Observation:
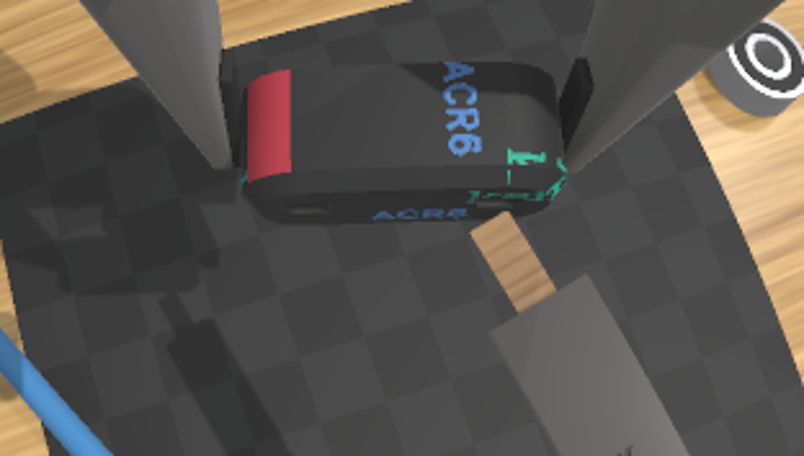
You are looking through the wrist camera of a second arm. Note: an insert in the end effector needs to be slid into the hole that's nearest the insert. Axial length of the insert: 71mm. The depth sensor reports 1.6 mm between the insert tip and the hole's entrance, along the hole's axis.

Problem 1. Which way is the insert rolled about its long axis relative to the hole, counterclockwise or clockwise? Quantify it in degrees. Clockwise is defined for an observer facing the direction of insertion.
Can't tell exactly from this view: somewhere between 1° clockwise and 26° counterclockwise. I'd look again from closer, or from another side.
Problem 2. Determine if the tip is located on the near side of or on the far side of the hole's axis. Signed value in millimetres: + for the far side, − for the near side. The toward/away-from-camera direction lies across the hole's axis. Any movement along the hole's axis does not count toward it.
4.3
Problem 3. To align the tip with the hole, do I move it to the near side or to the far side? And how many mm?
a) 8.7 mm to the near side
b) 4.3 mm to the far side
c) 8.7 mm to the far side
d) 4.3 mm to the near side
d
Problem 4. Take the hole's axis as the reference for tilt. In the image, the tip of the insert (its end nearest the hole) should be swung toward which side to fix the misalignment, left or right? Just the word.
right
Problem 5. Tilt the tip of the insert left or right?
Right
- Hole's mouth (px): (497, 202)
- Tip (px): (487, 223)
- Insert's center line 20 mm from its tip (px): (565, 352)
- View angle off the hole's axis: 74°
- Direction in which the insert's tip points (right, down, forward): [-0.50, -0.86, 0.11]
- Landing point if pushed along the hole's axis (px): (486, 211)
